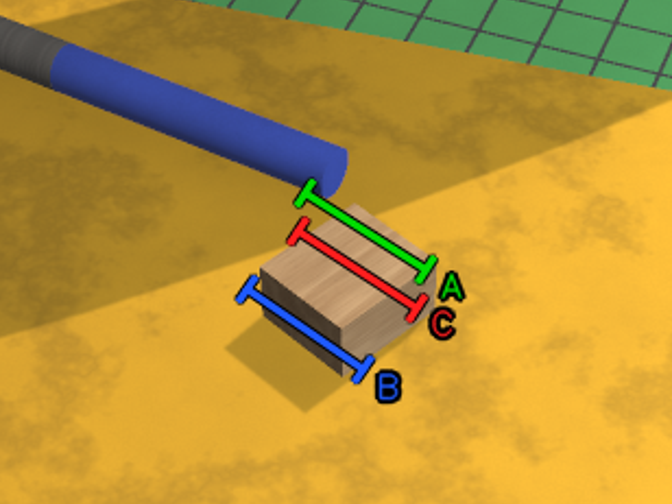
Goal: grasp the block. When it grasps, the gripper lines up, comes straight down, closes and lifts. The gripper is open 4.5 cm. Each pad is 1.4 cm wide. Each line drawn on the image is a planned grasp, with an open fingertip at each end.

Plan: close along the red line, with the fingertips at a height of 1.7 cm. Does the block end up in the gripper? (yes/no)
yes
